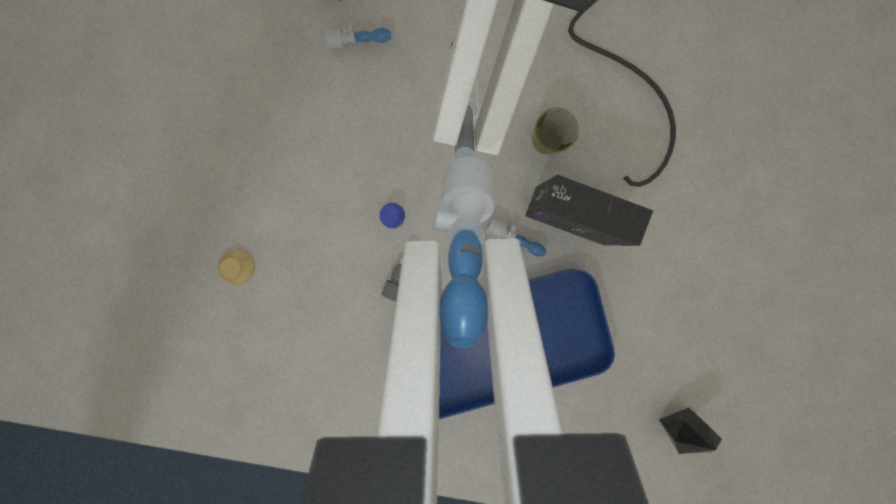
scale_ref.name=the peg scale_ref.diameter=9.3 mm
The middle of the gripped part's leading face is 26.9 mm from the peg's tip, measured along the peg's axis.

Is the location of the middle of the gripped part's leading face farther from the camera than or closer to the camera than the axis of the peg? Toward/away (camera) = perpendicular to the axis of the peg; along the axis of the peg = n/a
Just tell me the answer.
Closer
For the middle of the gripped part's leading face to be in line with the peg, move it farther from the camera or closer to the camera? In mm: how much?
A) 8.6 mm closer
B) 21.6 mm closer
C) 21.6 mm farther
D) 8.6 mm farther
D
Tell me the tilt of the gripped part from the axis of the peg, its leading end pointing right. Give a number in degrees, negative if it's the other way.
2
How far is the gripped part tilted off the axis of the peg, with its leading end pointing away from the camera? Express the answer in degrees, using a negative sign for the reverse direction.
-3
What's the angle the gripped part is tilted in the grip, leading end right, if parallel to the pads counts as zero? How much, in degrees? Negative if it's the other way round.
3
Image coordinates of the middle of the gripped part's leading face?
(467, 176)
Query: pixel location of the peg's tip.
(464, 155)
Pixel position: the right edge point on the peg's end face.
(474, 155)
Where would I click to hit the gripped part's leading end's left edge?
(443, 176)
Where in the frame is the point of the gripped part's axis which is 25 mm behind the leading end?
(466, 222)
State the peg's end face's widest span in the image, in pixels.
20
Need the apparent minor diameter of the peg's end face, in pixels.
17
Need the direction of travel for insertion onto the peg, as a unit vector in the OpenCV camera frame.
[0.02, -0.75, 0.66]
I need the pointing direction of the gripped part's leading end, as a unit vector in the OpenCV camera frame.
[0.05, -0.78, 0.62]
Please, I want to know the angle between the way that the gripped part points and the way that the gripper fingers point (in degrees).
13
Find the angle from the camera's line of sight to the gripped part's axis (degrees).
41
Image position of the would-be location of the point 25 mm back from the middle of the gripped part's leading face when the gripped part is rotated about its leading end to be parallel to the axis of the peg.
(468, 219)
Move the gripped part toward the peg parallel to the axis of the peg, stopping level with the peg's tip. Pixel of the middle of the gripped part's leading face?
(467, 139)
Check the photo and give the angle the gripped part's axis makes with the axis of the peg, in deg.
4
